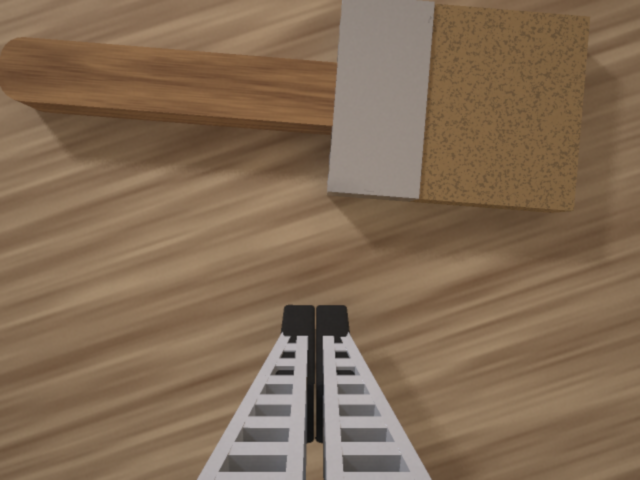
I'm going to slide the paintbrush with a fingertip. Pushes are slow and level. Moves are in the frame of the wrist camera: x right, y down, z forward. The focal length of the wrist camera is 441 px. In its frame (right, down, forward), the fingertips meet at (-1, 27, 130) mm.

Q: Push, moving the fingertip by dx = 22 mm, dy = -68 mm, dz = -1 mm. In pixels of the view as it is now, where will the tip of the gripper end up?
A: (391, 101)

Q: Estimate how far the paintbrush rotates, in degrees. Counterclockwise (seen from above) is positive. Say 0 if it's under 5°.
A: 10
